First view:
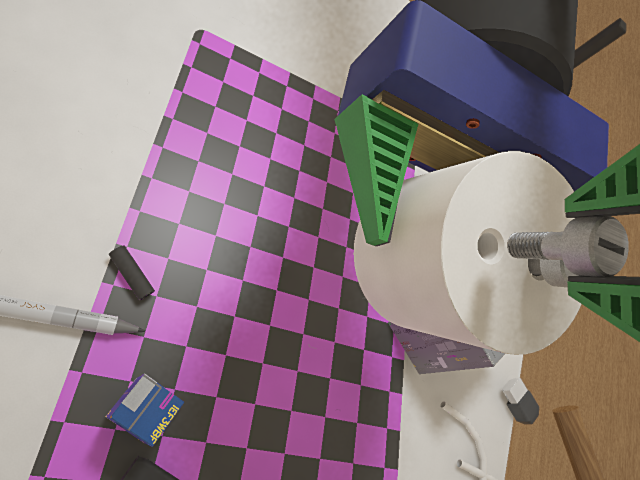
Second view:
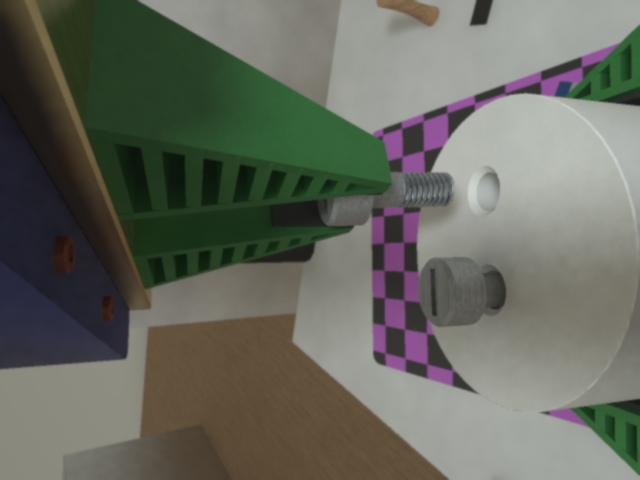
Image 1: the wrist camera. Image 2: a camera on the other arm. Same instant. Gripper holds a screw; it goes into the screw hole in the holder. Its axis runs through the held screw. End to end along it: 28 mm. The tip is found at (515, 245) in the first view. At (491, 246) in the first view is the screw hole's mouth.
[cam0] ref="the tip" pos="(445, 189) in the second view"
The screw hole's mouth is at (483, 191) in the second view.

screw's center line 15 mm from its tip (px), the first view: (561, 245)
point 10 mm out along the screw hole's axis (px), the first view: (516, 245)
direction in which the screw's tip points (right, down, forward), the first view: [-0.42, 0.00, 0.91]
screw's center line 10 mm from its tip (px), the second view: (405, 189)
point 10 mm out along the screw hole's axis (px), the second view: (445, 190)
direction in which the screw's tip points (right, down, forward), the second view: [0.97, -0.03, 0.26]
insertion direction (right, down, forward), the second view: [0.96, 0.00, 0.28]
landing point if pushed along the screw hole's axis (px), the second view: (483, 191)
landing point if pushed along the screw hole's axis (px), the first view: (490, 246)

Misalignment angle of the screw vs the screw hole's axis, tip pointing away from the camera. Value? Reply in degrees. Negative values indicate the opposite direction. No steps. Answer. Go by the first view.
-1
